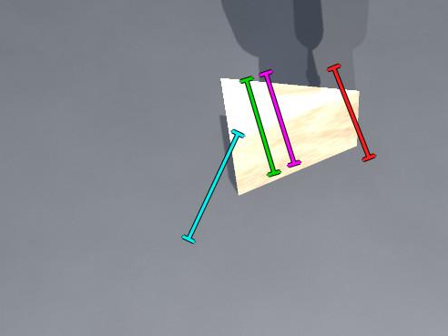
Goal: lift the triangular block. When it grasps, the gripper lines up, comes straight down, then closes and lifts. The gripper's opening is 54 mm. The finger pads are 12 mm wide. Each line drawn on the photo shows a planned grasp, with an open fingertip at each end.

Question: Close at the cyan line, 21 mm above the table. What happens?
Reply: A finger hits the triangular block on the way in.
